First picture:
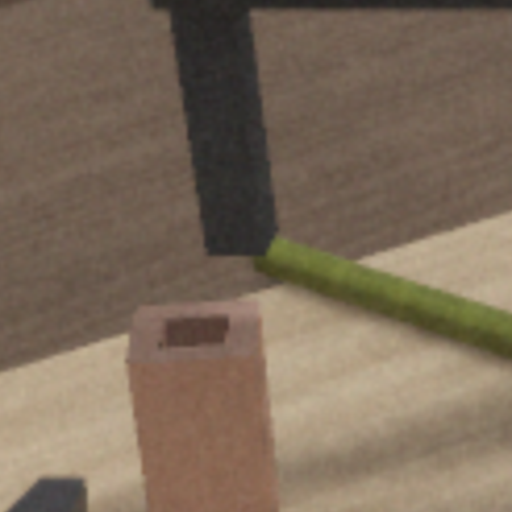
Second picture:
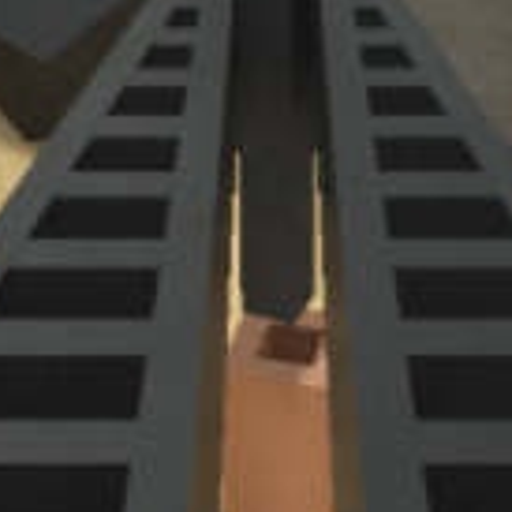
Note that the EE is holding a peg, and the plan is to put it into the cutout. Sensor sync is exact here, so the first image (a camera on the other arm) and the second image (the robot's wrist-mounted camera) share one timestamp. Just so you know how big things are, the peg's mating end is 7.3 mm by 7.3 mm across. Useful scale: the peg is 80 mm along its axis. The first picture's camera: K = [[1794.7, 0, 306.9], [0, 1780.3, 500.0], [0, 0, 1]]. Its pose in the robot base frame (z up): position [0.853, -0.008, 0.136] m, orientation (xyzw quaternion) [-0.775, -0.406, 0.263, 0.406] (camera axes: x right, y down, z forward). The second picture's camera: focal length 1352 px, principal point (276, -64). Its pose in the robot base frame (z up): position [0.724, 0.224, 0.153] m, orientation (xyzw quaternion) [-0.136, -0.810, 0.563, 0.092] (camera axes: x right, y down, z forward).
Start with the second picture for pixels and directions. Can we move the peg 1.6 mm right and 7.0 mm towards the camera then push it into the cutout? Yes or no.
No. That move goes the wrong way. Roll the peg 11° counterclockwise, as seen from its upper end. Shift the peg 1.6 mm right and 7.0 mm away from the camera. Then push it straight in.
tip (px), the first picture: (242, 242)
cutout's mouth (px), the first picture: (194, 330)
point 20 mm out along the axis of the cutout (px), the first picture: (175, 180)
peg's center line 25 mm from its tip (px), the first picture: (214, 41)
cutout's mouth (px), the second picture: (290, 342)
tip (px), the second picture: (278, 303)
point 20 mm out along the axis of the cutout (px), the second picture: (290, 215)
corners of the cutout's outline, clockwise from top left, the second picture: (269, 321), (325, 329), (313, 365), (255, 356)
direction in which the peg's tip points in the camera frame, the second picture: [0.01, 0.95, 0.32]
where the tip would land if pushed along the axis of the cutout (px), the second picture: (278, 376)
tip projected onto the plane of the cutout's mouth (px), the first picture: (251, 326)

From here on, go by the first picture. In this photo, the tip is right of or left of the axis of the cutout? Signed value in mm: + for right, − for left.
7.1

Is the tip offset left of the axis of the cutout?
no
